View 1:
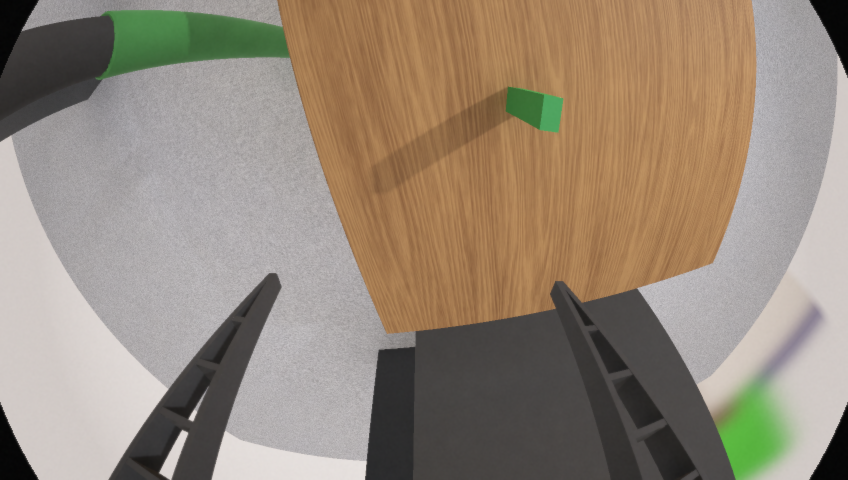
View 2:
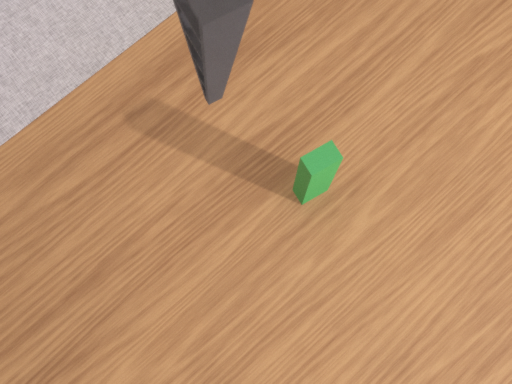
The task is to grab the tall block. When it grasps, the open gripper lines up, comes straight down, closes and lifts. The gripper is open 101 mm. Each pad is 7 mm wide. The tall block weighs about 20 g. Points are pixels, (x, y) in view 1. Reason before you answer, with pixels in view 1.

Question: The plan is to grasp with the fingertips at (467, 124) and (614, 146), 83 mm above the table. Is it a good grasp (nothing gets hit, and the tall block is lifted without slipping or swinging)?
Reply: Way in: clear.
Between the pads: nothing. They close 5 mm short of it.
Answer: No.
